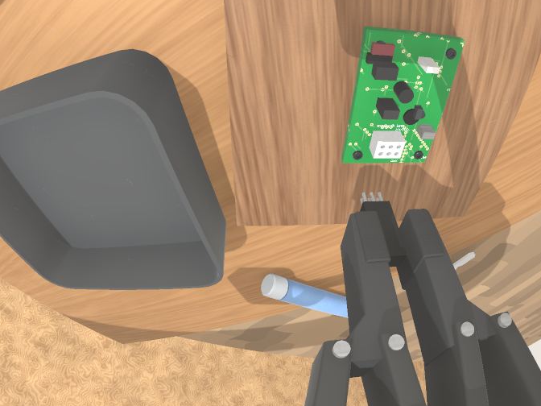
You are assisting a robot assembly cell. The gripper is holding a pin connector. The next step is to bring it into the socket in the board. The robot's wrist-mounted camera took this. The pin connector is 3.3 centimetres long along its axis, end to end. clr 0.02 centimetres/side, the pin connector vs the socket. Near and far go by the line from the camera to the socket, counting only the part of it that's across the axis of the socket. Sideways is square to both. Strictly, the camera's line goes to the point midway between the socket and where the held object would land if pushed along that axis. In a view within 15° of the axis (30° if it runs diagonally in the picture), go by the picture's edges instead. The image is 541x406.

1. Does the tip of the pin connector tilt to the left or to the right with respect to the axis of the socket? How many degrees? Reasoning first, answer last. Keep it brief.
Tip at [370, 196]
10 mm back along its center line: [375, 214]
If it were straight, that would be at [376, 214]
The difference has a component of 0.1 px to the left
At about 2.46 px/mm, that's 0.1 / 2.46 = 0.0 mm
Its back end leans asin(0.0 / 10) = 0° that way
=> 0°
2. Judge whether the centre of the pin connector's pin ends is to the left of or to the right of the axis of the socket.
left
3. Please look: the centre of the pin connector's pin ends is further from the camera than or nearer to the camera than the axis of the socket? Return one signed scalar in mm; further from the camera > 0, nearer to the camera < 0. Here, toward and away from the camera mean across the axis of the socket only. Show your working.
Tip at [370, 196], socket at [389, 150]
Gap along the axis ≈ 5.3 mm
Pushed straight in, it lands at [367, 187]
Its miss has a component of 25.5 px further from the camera
Scale that way ≈ 1.65 px/mm
Offset = 25.5 / 1.65 = 15.5 mm
=> +15.5
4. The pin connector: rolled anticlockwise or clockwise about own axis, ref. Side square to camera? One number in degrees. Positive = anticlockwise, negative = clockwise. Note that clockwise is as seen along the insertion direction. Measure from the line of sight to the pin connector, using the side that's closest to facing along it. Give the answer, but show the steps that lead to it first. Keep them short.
Across its tip, its midline runs from [361, 196] to [379, 195]
Square to the camera, that would run from [361, 199] to [379, 193]
So it's rolled about 25° clockwise
=> -25
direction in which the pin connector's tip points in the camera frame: [0.00, -0.65, 0.76]
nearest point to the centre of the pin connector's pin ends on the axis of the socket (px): [393, 159]
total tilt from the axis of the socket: 1°
